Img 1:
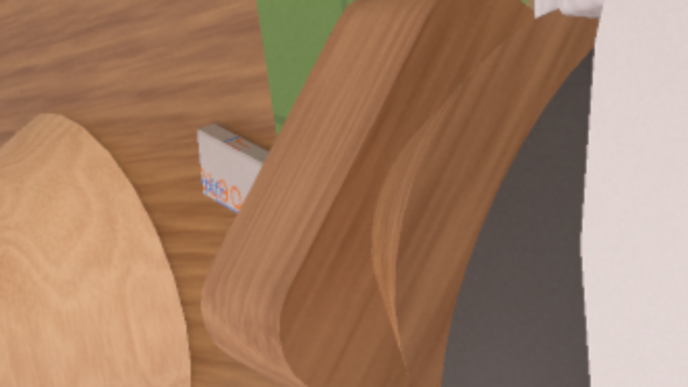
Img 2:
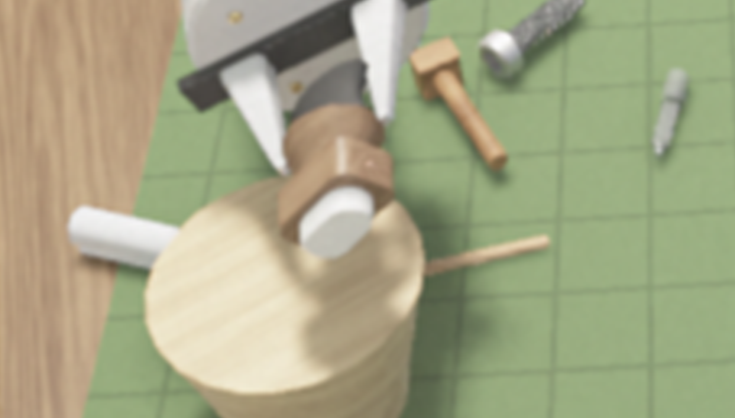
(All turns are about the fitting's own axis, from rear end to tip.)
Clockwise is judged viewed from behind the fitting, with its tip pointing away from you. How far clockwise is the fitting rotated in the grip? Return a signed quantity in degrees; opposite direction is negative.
28

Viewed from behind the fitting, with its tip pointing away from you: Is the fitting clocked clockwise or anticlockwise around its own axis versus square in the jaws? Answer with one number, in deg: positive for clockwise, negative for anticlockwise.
28

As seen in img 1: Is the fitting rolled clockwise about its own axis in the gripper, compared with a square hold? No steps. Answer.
yes

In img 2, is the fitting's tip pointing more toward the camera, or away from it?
toward

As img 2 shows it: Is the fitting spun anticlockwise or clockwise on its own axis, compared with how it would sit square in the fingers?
anticlockwise
